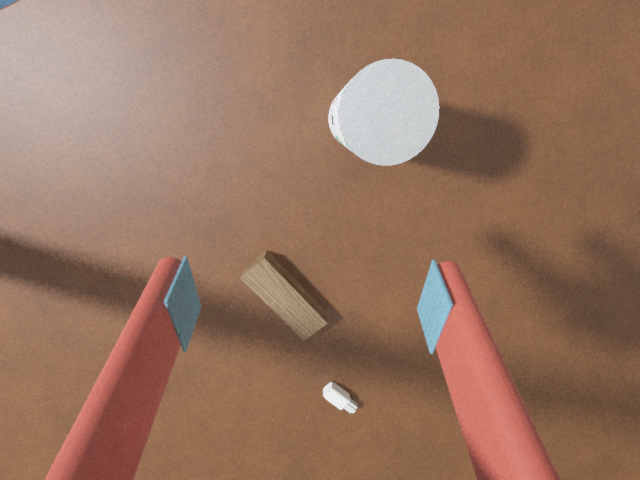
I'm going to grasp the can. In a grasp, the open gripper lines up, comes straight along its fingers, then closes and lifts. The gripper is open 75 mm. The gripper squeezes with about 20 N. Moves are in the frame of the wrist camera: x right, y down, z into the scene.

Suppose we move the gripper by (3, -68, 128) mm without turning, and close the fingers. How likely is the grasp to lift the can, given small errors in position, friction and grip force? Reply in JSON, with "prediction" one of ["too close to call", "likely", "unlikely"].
{"prediction": "unlikely"}

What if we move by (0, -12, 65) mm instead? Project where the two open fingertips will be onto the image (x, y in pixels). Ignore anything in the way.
(240, 243) and (385, 245)

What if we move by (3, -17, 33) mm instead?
(230, 233) and (407, 236)

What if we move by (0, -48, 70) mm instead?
(243, 175) and (384, 177)

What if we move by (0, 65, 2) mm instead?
(196, 477) and (422, 477)

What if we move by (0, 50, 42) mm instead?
(229, 381) and (395, 382)

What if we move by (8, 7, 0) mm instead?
(221, 303) and (449, 305)

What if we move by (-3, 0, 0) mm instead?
(186, 282) and (415, 285)

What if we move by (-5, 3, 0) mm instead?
(180, 292) and (409, 295)
